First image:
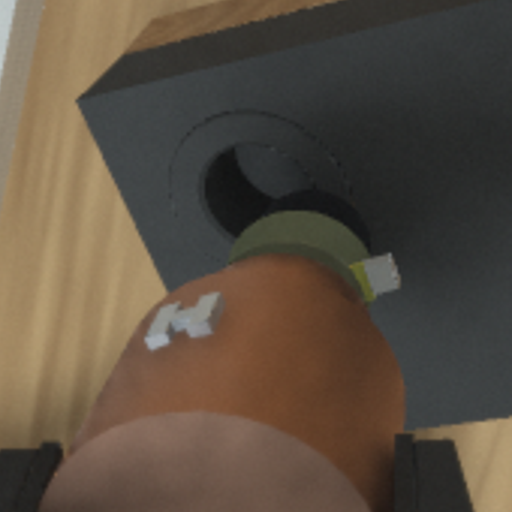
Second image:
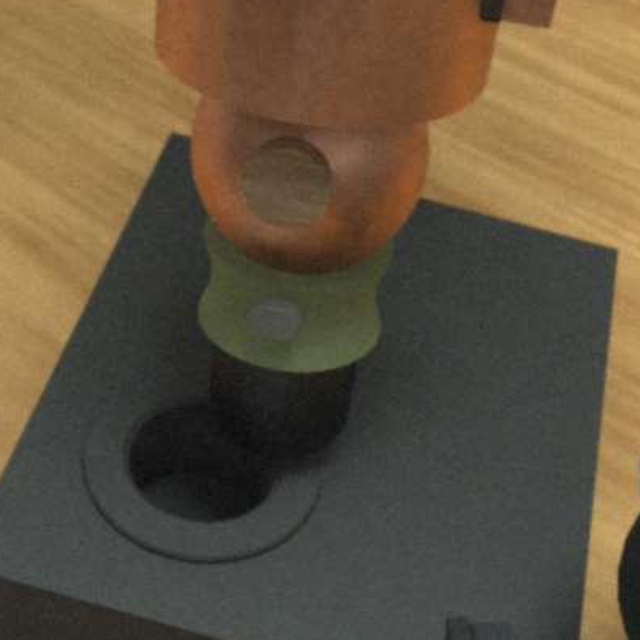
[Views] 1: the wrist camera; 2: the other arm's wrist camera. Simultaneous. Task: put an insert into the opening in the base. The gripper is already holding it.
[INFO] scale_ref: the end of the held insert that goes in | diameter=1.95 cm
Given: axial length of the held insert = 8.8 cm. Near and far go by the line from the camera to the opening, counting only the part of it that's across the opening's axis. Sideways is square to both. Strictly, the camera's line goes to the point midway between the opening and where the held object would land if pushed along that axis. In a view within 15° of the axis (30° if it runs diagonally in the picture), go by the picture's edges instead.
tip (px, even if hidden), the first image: (314, 236)
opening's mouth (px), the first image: (258, 200)
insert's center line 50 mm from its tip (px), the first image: (267, 383)
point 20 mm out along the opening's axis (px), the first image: (219, 260)
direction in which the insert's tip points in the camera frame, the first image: [0.05, -0.38, 0.92]
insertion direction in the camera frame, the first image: [0.20, -0.49, 0.85]
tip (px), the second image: (276, 420)
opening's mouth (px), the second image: (204, 456)
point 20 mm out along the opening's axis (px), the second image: (218, 358)
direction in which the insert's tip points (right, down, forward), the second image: [-0.10, 0.79, 0.60]
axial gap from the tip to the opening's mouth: 1.8 mm
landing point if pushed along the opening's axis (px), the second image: (275, 428)
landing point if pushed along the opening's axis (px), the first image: (317, 231)

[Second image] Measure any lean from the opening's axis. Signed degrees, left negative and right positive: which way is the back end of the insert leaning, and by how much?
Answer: -3°

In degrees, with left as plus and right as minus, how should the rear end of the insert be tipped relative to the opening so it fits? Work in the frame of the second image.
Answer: -3°

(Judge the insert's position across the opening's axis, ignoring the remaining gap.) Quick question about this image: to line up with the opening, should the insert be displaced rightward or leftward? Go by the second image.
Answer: It should be displaced leftward.

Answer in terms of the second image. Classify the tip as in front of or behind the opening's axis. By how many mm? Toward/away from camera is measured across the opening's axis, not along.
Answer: behind, 7.2 mm

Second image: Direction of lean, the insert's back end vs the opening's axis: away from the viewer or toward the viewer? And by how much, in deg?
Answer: away, 11 deg
